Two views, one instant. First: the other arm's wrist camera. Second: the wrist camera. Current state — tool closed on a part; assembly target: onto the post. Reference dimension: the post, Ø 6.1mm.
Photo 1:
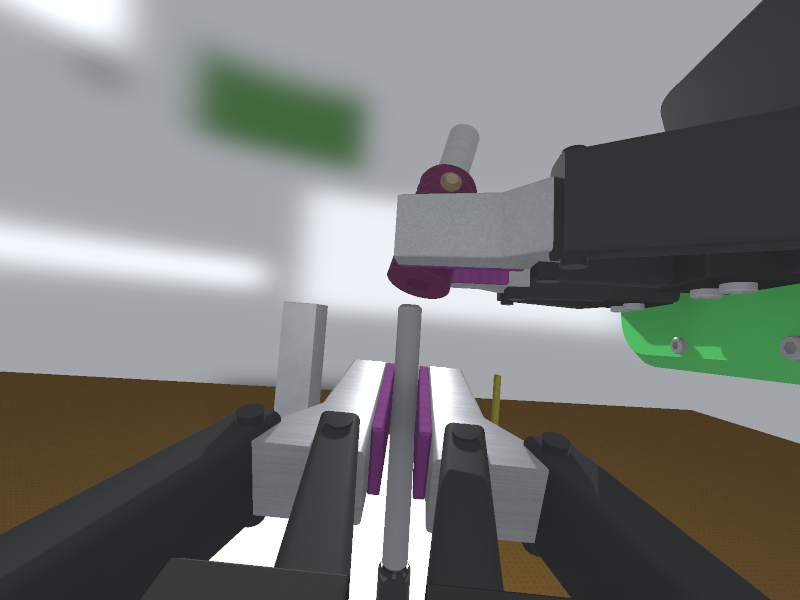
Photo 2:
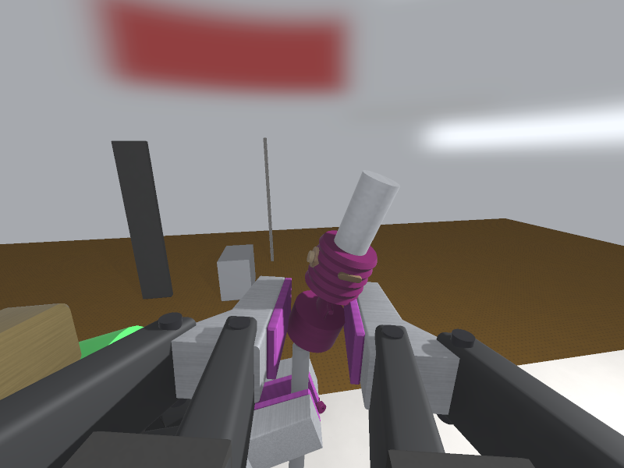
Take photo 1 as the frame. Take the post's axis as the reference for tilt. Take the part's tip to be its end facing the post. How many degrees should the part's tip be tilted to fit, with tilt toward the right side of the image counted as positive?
13°
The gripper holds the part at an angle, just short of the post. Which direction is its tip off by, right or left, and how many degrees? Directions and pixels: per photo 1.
Left, 13 degrees
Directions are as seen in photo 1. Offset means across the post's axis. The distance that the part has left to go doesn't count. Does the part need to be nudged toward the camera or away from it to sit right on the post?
Toward it
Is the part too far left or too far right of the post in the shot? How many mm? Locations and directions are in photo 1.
Right, 2 mm
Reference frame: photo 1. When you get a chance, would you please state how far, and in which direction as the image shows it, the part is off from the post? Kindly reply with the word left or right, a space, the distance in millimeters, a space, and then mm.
right 2 mm
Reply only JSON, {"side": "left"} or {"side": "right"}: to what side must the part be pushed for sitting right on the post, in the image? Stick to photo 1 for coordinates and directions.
{"side": "left"}
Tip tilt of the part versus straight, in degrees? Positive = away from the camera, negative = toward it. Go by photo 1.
-16°
